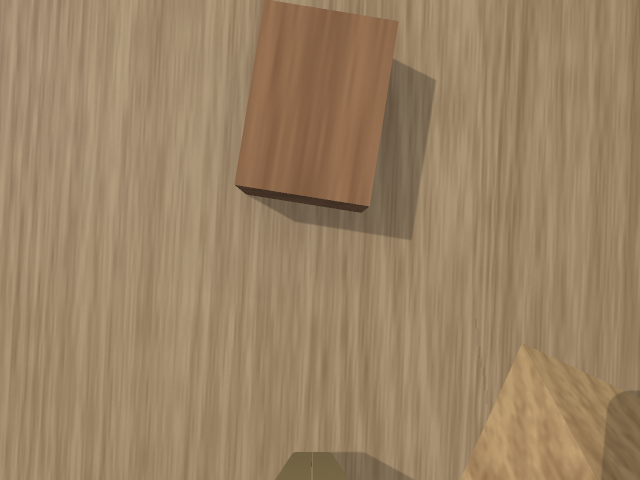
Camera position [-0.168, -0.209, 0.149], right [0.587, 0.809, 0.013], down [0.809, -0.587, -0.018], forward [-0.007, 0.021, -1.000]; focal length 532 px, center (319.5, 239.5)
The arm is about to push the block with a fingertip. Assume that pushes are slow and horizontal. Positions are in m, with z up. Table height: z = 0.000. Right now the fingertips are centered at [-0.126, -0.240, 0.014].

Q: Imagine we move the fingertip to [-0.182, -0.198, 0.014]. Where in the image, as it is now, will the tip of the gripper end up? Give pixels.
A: [315, 179]

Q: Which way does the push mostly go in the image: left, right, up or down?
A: up

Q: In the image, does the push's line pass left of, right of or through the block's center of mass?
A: Through it

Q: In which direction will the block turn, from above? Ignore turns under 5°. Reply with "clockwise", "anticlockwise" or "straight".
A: straight

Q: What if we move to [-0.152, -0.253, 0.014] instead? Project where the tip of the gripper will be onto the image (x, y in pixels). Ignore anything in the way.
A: [207, 403]
